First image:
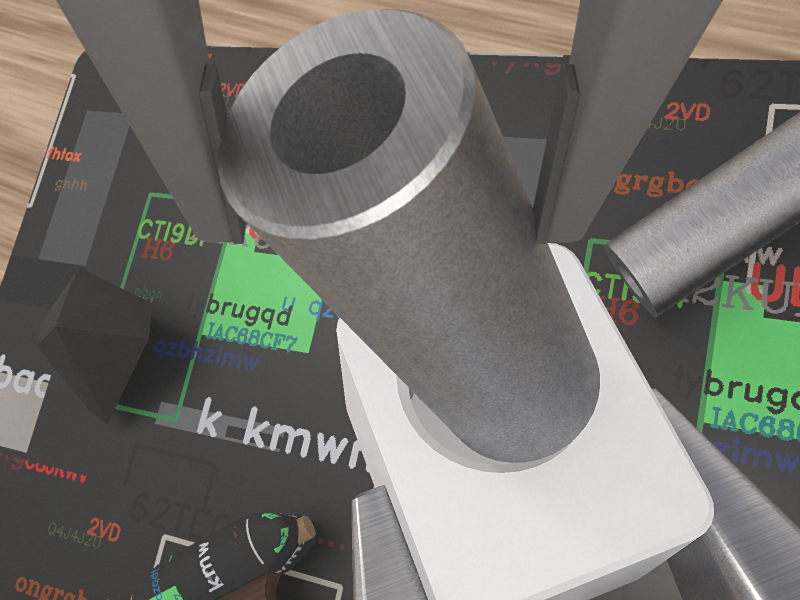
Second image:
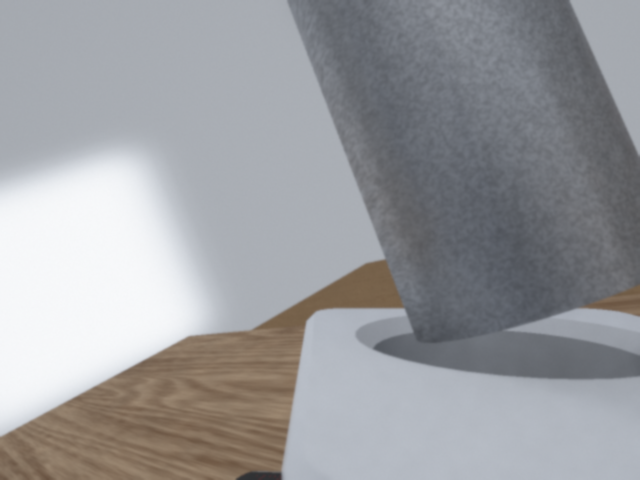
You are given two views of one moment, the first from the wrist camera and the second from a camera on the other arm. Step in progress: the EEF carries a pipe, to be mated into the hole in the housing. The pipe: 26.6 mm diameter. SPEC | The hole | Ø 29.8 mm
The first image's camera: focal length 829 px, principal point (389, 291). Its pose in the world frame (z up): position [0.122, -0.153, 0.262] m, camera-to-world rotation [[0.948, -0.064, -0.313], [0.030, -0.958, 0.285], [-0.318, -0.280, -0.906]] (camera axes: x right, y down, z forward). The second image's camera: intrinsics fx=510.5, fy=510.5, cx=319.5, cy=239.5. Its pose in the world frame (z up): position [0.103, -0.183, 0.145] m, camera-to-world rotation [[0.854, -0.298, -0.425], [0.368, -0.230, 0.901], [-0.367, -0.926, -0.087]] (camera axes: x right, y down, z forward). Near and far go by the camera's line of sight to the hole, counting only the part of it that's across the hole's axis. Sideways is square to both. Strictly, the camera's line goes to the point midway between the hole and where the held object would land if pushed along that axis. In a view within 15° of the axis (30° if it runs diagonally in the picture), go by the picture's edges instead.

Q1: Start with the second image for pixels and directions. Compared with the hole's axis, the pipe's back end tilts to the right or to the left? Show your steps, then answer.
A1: Tip at (537, 297)
30 mm back along its center line: (431, 41)
If it were straight, that would be at (538, 8)
The difference has a component of 107.8 px to the left
At about 9.87 px/mm, that's 107.8 / 9.87 = 10.9 mm
Its back end leans asin(10.9 / 30) = 21° that way, so its tip points to the right
Answer: Left

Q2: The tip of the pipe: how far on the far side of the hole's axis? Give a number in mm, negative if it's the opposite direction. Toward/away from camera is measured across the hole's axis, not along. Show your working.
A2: The second image: tip at (537, 297), hole at (504, 336)
The first image: tip at (518, 383), hole at (494, 377)
Let g be the gap along the axis, d the offset away from the second image's camera, and s the offset to the right in the second image
s ≈ 3.2 mm
In the second image it looks 4.3 mm out along the axis: 0.98 g + 0.19 d = 4.3
In the first image it looks 0.0 mm out along the axis: 0.41 g + 0.87 d + 0.26 s = 0.0
Solving: g = 5.0 mm, d = -3.3 mm
Answer: -3.3

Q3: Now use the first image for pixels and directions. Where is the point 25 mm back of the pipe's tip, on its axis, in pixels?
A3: (476, 320)

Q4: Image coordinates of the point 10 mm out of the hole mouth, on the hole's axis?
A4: (501, 352)

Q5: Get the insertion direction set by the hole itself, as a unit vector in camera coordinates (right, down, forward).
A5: [0.00, 0.49, 0.87]

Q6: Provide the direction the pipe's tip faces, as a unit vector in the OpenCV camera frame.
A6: [0.36, 0.45, 0.82]

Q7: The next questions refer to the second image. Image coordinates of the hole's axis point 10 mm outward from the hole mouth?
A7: (505, 248)

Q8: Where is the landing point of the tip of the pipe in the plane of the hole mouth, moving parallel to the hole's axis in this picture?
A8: (536, 344)

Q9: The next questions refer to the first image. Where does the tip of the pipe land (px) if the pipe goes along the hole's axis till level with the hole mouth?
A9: (514, 395)

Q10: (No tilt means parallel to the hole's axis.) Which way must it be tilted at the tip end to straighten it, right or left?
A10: left

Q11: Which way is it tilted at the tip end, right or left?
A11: right
